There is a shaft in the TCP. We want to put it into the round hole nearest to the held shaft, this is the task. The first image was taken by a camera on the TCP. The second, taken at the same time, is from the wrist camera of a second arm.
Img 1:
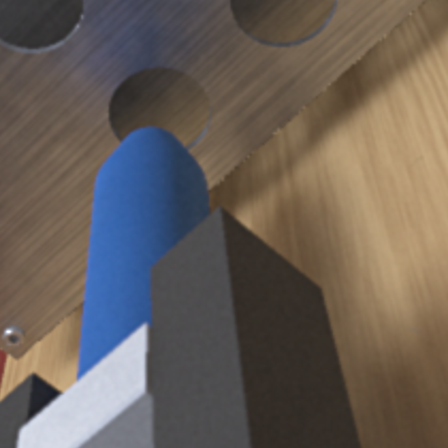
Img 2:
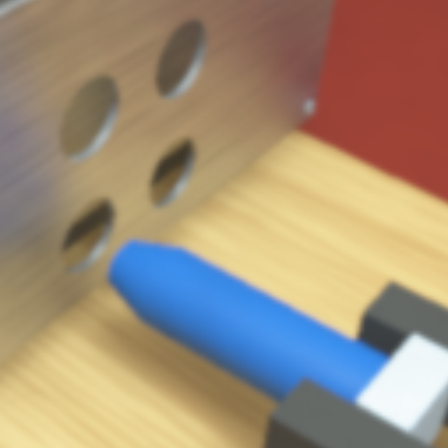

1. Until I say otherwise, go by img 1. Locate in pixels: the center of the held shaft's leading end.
(151, 155)

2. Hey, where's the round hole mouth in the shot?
(159, 113)

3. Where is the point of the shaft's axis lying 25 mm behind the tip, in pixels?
(151, 230)

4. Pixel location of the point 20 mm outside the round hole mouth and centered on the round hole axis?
(160, 165)

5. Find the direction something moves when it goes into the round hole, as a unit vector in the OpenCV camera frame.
[0.00, -0.40, 0.91]

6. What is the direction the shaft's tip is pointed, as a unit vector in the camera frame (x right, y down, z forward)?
[0.00, -0.40, 0.91]

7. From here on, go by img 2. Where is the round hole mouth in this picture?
(89, 235)

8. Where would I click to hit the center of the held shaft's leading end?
(124, 263)

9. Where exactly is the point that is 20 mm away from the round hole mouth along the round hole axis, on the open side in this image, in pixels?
(151, 270)

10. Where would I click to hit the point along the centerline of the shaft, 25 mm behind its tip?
(206, 310)

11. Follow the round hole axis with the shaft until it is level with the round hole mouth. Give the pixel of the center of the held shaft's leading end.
(82, 240)

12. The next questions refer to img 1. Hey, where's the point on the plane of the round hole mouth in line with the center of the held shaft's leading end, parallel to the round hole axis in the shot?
(151, 121)

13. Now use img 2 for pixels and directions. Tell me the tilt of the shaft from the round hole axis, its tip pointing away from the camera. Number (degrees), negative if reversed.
0.0

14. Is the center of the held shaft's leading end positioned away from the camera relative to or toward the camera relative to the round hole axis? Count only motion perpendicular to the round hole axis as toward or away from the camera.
toward

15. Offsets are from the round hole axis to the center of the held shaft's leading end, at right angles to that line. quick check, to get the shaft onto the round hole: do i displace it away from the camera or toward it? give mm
away from the camera, 1.6 mm

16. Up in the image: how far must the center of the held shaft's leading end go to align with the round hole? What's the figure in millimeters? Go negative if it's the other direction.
1.9

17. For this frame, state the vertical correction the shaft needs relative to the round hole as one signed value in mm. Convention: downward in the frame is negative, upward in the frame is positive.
+1.9 mm

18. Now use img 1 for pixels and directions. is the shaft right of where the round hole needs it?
no

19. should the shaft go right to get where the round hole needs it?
yes
